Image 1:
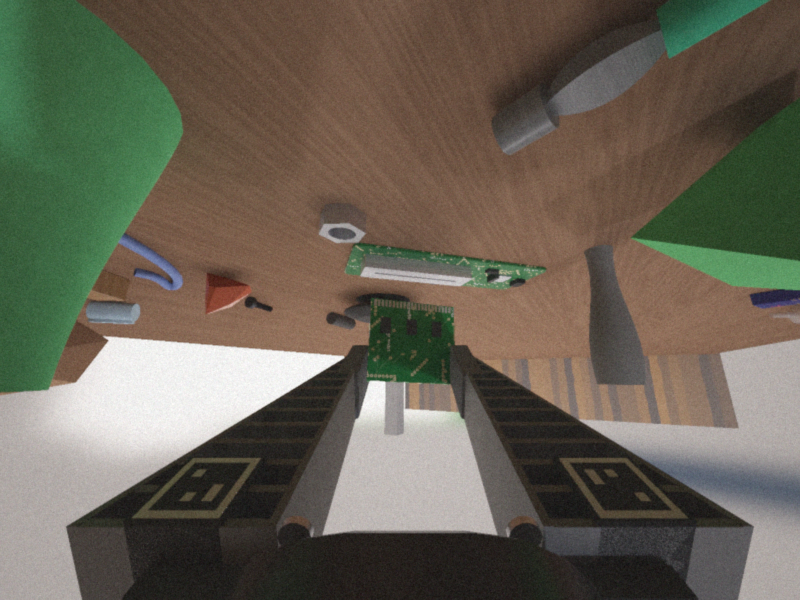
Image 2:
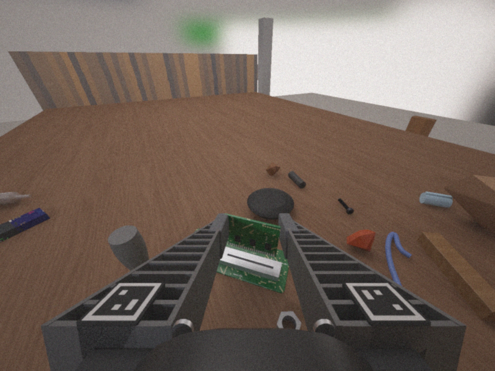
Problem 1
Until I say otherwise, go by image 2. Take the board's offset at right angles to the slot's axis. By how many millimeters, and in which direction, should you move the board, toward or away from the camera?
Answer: 1.7 mm toward the camera

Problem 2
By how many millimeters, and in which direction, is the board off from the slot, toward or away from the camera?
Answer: 1.7 mm away from the camera

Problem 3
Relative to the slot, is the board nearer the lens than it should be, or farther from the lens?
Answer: Farther

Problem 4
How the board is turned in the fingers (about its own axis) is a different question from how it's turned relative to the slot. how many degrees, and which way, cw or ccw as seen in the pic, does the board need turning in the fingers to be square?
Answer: 16° ccw

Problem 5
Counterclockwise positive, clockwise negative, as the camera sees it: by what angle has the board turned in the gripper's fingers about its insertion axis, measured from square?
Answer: -16°

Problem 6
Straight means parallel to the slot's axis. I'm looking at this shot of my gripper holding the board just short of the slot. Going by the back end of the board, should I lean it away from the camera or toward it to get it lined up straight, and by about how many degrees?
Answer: Away from the camera, 5°

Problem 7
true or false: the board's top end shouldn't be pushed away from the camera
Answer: false

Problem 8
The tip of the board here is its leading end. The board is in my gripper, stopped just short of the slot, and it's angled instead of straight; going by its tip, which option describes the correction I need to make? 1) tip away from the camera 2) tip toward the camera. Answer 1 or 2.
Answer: 2

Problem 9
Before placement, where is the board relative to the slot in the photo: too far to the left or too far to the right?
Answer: It's too far to the right.

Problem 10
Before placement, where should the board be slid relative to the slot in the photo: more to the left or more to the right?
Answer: It should be slid more to the left.
